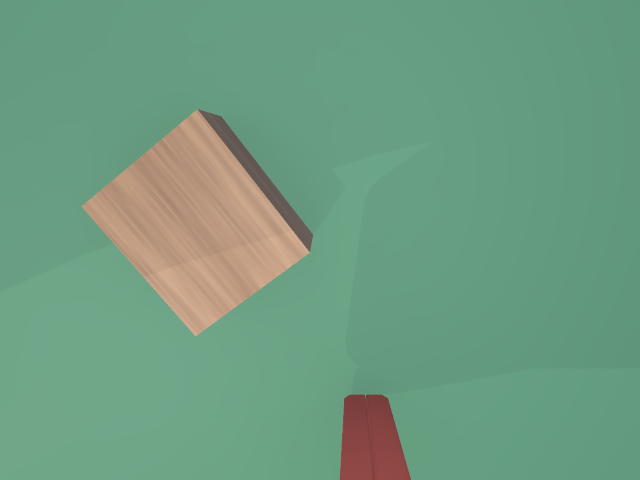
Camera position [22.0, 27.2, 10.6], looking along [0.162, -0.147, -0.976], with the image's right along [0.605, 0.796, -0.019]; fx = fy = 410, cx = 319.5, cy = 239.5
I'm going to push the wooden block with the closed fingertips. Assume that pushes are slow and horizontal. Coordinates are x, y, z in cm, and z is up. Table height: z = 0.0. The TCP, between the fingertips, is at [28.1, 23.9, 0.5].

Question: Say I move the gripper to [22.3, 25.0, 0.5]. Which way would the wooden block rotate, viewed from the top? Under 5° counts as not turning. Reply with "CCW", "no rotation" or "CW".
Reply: CCW

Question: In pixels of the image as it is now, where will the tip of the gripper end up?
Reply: [264, 213]

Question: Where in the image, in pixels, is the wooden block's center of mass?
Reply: [208, 222]

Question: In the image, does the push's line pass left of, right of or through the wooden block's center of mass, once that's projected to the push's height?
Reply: Right of it

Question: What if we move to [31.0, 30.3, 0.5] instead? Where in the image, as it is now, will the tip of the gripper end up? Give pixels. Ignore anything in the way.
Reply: [623, 350]

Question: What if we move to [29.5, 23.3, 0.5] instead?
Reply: [377, 446]

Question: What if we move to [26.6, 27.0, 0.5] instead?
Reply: [428, 295]
